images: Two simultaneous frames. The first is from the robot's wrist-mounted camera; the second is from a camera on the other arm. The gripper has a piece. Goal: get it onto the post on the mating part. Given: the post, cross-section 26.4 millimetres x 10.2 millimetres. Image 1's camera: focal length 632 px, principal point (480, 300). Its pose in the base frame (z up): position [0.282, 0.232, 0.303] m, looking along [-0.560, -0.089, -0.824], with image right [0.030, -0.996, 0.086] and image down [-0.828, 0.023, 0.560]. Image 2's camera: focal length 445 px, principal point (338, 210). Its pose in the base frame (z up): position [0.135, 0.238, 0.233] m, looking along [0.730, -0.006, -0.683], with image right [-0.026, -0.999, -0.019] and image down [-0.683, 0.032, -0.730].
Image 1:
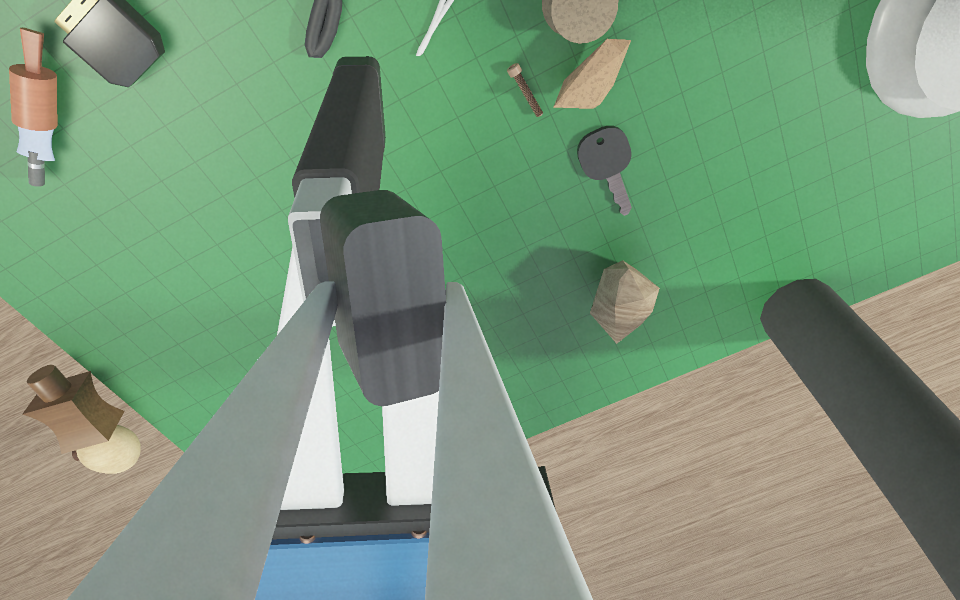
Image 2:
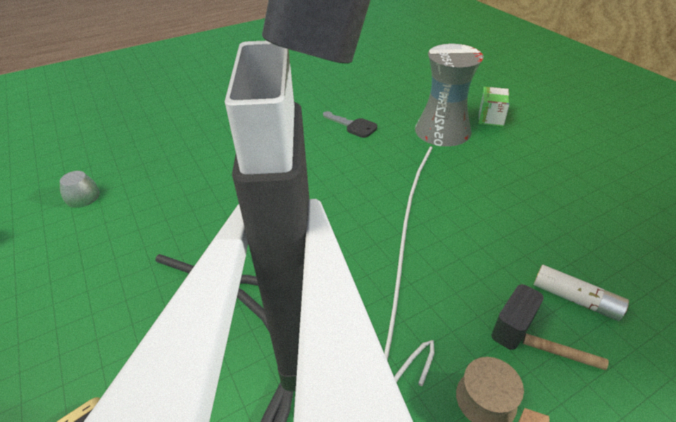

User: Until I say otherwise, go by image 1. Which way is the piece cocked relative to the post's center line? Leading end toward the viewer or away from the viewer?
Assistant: away
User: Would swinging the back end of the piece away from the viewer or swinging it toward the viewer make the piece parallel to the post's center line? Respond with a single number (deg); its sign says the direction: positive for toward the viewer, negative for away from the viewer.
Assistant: -16
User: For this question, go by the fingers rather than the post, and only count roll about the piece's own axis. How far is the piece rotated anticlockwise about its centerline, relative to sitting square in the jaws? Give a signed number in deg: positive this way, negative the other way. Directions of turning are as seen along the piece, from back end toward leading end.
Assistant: +3
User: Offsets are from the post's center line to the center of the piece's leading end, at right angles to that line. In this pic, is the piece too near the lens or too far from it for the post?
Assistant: Too near
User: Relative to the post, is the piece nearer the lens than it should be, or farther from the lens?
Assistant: Nearer
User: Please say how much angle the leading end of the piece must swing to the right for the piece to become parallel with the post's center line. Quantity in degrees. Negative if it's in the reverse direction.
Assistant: +14
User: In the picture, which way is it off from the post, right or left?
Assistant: right
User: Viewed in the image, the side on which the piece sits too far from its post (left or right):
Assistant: Right
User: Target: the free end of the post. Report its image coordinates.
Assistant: (324, 272)
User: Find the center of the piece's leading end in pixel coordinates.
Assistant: (370, 275)
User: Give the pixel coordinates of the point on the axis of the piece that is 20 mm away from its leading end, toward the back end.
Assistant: (399, 313)
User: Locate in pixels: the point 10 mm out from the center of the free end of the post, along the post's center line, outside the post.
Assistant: (317, 301)
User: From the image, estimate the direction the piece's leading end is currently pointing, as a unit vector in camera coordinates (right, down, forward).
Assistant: [-0.39, -0.34, 0.85]
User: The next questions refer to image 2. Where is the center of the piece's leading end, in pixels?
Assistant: (306, 36)
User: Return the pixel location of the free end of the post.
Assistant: (259, 69)
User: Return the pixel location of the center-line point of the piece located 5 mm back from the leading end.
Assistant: (312, 8)
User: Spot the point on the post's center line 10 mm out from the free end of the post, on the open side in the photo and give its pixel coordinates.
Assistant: (251, 15)
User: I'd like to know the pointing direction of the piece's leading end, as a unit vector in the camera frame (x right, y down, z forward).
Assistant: [-0.28, 0.83, 0.48]
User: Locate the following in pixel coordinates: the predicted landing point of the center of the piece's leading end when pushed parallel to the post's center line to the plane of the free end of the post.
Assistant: (308, 62)
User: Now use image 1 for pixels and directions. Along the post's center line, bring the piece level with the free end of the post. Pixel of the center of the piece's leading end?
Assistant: (371, 261)
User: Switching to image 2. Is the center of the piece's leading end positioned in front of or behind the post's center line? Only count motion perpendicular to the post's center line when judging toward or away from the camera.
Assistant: behind
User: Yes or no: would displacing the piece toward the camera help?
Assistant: Yes
